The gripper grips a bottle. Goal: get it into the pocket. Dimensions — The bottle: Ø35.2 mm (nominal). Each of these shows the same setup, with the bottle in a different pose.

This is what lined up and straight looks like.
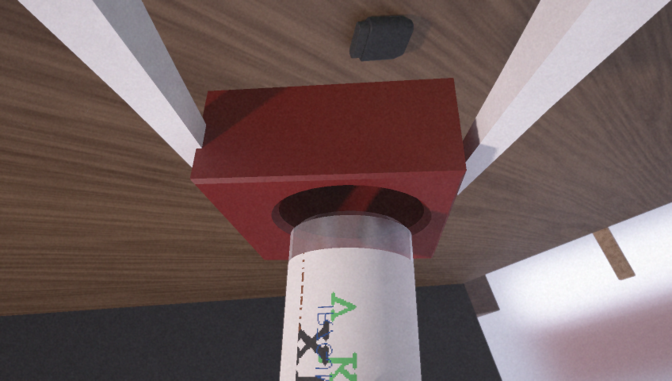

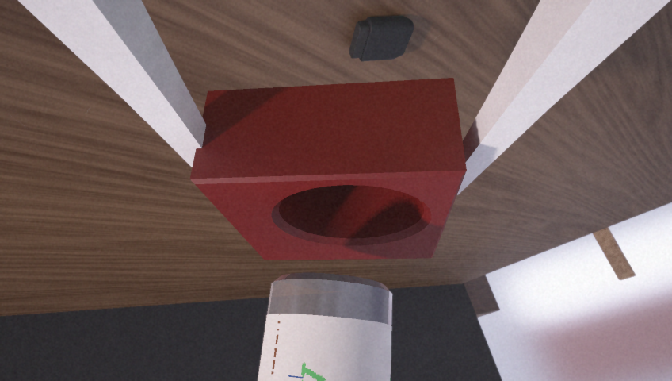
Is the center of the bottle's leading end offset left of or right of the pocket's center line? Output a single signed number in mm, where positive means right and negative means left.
-5
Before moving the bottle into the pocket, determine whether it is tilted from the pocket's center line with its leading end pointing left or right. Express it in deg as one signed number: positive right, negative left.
4
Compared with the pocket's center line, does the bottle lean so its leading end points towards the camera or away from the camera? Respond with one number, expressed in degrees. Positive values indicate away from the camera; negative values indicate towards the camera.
-4
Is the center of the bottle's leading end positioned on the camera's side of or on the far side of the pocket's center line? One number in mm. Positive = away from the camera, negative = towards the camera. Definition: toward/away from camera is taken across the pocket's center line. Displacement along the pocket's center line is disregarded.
6
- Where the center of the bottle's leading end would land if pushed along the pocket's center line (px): [333, 227]

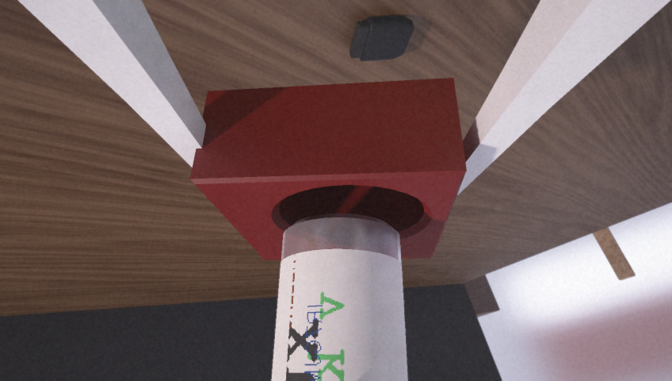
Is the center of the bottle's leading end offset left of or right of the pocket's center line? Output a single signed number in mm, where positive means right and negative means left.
-3
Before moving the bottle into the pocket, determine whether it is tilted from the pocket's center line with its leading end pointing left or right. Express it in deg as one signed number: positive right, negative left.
0
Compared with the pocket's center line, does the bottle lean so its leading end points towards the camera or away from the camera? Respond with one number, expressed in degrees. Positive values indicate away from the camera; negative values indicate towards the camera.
0
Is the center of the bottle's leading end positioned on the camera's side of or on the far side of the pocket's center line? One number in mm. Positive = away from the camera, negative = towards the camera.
4
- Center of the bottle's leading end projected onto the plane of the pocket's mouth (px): [341, 225]

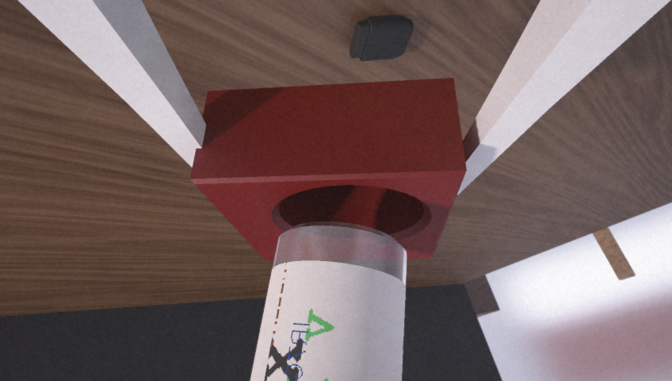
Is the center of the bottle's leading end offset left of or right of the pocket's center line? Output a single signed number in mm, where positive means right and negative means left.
-2
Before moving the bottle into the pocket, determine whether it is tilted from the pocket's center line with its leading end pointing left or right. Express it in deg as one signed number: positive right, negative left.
6
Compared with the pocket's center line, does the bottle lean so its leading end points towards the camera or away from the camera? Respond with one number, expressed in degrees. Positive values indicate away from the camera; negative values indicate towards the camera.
1
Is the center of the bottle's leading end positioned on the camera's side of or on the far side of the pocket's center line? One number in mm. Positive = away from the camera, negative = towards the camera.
-6
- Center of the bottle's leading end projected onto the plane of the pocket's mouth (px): [343, 213]

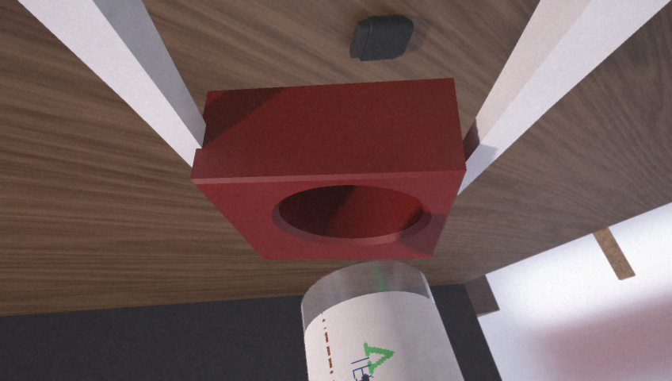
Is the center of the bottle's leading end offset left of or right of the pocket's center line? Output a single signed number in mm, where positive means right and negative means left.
4
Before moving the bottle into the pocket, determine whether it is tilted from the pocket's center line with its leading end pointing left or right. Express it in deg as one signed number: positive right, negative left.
-11
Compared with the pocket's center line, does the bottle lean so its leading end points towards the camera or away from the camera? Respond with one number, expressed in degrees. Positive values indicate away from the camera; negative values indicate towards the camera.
19
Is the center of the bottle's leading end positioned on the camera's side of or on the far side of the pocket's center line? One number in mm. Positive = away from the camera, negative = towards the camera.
2
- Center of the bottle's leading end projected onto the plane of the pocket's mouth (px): [362, 222]

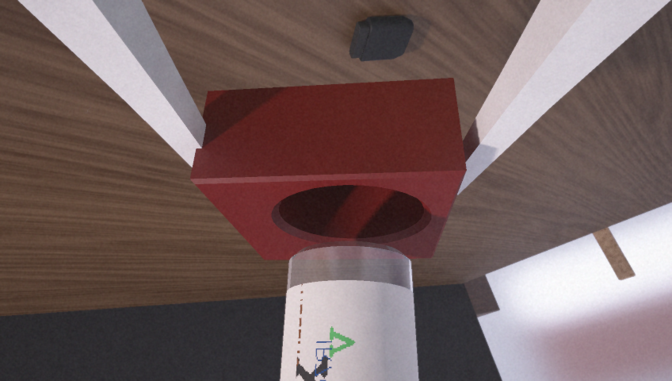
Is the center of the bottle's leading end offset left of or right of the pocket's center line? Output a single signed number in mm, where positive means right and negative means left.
0
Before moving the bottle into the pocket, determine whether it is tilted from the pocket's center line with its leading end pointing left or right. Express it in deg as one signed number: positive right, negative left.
0
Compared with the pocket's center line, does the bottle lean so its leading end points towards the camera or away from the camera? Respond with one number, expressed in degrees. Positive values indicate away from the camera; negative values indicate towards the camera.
0
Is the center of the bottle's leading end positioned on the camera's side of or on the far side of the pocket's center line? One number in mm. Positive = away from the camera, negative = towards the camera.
2
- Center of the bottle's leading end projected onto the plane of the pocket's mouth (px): [350, 223]
